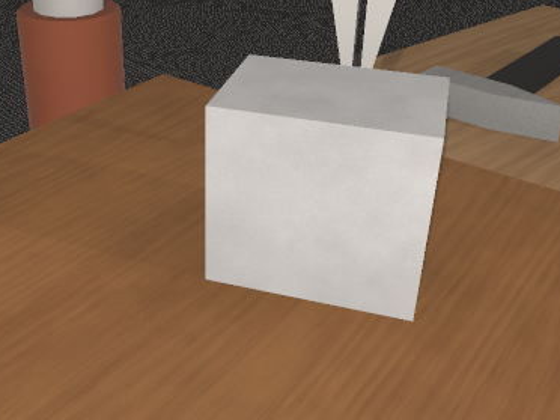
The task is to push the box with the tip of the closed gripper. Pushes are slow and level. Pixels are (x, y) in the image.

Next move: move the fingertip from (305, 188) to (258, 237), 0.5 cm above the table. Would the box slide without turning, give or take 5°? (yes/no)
no
